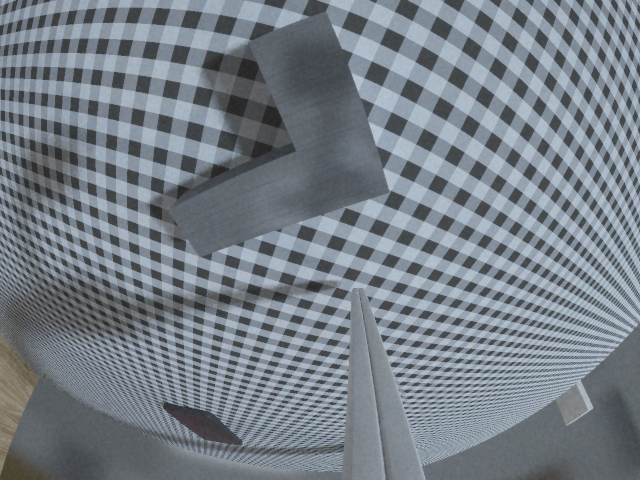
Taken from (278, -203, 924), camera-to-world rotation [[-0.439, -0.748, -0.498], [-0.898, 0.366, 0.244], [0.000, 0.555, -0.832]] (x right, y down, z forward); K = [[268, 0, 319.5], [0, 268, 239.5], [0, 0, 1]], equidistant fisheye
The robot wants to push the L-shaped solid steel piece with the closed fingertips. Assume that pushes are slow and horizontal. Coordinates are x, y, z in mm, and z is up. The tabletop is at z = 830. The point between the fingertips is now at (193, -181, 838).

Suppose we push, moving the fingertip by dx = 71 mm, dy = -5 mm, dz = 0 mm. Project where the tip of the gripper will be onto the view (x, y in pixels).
(290, 143)

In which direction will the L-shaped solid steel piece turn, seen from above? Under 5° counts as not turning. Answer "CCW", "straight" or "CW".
CCW

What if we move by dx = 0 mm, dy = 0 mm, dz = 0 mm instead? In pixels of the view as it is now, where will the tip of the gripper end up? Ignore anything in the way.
(357, 291)
